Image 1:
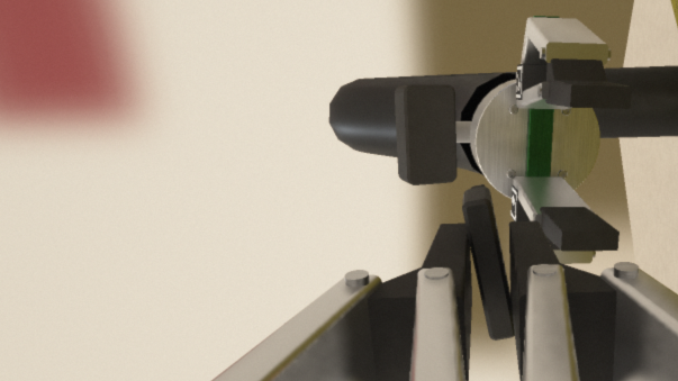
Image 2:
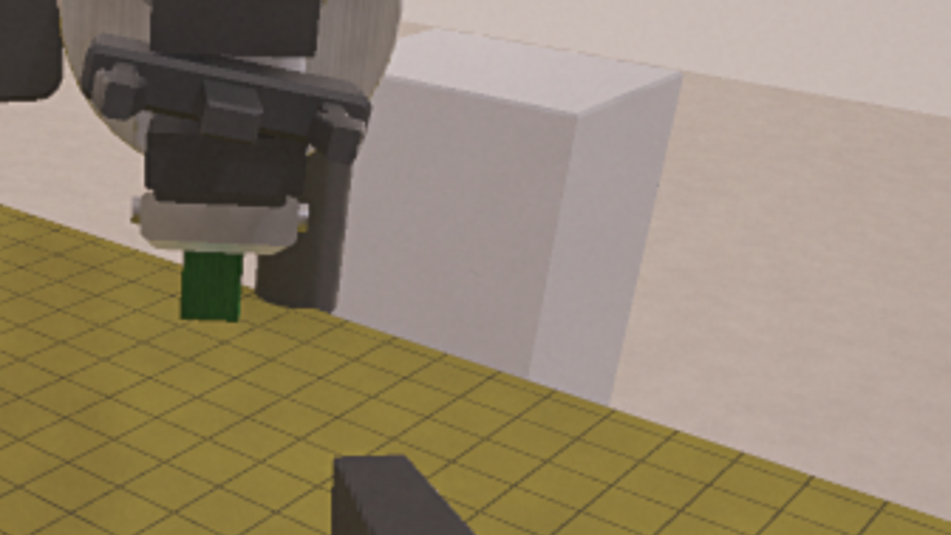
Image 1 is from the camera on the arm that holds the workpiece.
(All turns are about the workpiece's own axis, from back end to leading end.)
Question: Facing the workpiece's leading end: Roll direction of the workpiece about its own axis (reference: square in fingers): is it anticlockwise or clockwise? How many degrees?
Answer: 9° clockwise
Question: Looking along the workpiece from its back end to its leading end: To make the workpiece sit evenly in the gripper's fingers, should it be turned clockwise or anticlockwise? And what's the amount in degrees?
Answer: 9° clockwise
